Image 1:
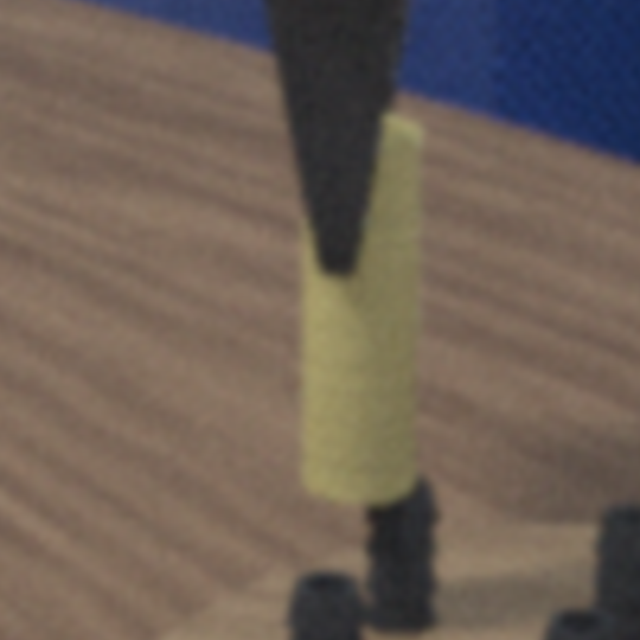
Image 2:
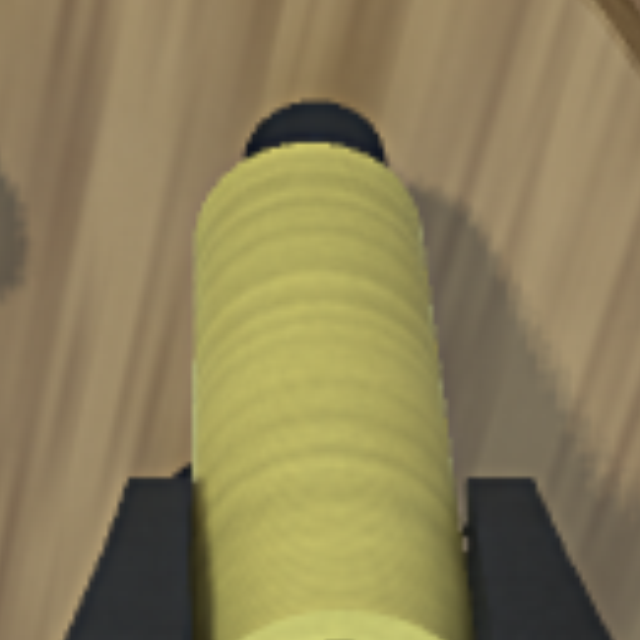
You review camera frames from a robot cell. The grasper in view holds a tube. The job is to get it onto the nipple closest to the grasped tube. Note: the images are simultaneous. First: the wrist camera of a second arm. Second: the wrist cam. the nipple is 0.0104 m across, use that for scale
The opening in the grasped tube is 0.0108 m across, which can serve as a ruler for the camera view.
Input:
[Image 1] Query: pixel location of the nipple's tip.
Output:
x=402, y=484
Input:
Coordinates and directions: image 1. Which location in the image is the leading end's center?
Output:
x=359, y=482
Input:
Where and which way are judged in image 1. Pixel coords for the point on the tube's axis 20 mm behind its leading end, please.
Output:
x=360, y=341
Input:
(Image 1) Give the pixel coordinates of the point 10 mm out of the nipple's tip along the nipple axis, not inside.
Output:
x=403, y=415
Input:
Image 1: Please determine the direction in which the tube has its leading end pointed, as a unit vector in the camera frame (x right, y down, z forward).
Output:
[0.01, 0.90, 0.43]
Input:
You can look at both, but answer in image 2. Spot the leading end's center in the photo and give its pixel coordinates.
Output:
x=308, y=241
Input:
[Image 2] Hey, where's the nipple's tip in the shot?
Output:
x=318, y=314
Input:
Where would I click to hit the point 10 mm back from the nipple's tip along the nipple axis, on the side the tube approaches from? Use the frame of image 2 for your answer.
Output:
x=320, y=396
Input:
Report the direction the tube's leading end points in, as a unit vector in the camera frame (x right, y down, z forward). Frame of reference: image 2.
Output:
[0.00, -0.58, 0.81]
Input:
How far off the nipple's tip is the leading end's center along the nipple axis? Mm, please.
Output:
0.3 mm
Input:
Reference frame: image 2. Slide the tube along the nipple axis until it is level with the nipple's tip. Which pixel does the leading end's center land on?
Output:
x=308, y=239
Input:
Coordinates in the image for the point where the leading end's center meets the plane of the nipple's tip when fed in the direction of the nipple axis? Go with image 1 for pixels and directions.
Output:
x=359, y=484
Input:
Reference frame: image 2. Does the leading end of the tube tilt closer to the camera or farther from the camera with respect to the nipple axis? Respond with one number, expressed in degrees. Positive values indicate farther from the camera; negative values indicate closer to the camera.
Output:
0
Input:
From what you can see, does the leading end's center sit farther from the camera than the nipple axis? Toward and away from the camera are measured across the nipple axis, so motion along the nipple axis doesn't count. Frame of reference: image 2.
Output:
No
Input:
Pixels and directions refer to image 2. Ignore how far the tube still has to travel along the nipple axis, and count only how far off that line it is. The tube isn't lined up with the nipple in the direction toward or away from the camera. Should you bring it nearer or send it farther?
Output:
Farther
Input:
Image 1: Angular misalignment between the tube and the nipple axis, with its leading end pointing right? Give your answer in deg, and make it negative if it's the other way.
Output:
0
